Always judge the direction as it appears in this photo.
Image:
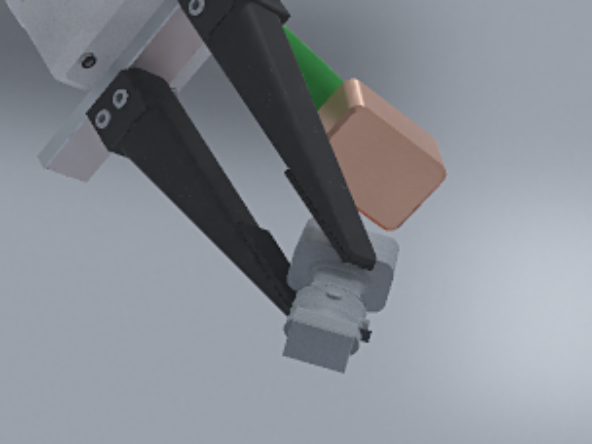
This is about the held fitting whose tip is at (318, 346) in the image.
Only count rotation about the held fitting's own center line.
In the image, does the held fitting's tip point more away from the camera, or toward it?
toward

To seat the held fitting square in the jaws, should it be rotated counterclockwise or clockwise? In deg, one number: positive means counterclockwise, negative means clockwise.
-26
